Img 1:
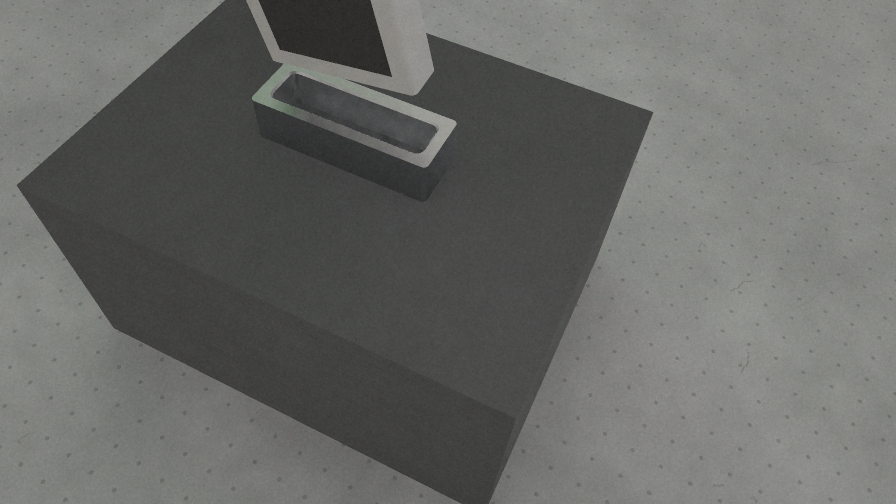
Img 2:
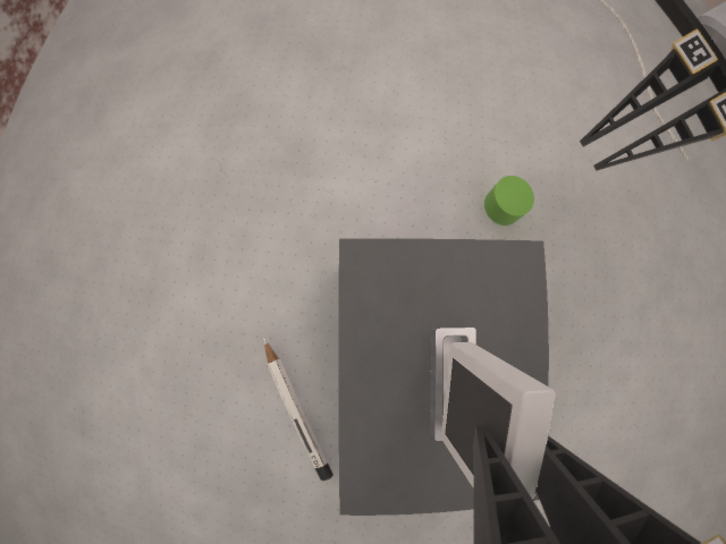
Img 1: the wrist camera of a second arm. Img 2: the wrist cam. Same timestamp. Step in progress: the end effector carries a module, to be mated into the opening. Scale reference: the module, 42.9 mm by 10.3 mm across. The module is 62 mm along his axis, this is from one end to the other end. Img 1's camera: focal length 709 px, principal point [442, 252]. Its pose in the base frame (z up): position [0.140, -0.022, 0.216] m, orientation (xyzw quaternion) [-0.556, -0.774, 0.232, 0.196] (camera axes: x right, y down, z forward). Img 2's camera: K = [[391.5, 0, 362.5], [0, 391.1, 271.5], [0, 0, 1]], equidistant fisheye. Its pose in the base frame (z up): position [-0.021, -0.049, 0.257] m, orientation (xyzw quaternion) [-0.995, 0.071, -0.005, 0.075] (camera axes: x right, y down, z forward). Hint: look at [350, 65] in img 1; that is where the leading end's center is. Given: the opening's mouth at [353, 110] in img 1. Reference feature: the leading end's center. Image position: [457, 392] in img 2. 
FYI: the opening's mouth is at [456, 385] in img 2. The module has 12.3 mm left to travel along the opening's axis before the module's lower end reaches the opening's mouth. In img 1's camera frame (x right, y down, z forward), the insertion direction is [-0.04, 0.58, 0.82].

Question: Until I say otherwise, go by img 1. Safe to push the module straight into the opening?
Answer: Not yet. Swing the module's tail end 12 degrees right, pivoting on its leading end. Roll it 2 degrees counterclockwise, as seen from its tail end. Shift the module 3 mm closer to the camera. Then slide it straight in.
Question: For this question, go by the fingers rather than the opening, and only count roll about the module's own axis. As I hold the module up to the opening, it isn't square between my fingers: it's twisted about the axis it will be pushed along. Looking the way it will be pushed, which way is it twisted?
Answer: Clockwise
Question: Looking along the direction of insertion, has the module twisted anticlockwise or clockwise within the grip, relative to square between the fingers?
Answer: clockwise
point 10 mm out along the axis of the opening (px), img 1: [351, 80]
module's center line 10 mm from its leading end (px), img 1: [339, 31]
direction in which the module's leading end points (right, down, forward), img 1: [0.16, 0.57, 0.81]
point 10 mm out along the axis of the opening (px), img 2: [461, 388]
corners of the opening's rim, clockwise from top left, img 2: [443, 336], [468, 335], [466, 431], [443, 433]
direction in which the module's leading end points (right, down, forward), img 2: [-0.09, -0.04, 1.00]
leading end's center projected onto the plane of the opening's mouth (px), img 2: [450, 388]
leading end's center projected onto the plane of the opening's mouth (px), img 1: [353, 102]
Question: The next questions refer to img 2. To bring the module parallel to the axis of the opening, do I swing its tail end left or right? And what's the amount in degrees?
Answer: 5 degrees left
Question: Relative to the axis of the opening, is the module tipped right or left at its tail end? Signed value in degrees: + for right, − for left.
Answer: 5
